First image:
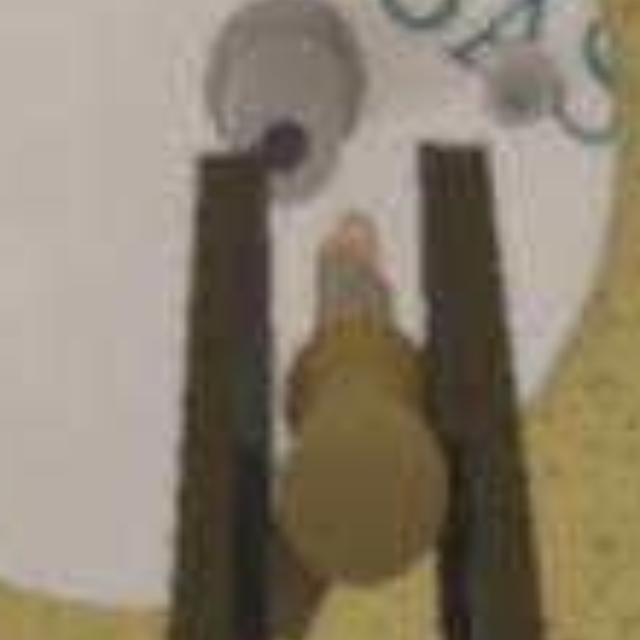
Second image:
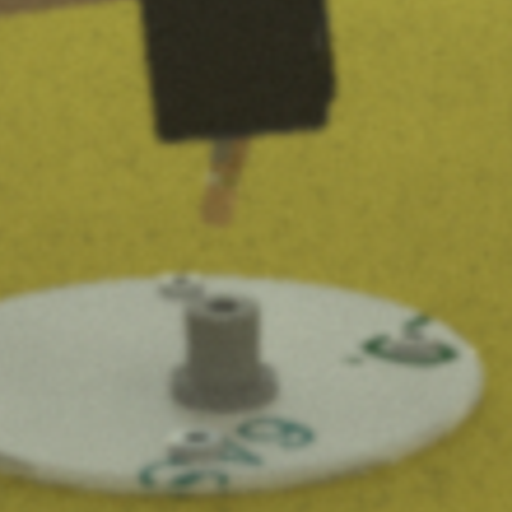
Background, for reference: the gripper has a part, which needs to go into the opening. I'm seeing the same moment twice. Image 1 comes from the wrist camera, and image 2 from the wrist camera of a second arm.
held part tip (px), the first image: (353, 237)
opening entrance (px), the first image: (284, 147)
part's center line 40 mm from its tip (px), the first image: (361, 474)
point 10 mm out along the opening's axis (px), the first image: (283, 221)
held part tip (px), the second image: (214, 222)
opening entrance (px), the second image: (222, 306)
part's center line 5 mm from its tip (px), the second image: (223, 182)
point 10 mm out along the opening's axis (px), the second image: (220, 225)
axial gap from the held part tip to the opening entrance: 12 mm
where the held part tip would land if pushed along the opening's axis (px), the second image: (216, 319)
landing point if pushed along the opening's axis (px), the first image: (349, 147)
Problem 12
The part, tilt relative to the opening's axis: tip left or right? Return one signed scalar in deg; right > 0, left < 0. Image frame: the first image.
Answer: 0
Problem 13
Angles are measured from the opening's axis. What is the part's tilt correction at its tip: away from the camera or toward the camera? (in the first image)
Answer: The tip needs 13° toward the camera.
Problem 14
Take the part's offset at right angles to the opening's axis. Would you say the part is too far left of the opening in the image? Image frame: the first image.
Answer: No
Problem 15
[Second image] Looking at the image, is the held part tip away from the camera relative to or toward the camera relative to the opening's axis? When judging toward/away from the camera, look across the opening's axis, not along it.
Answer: toward
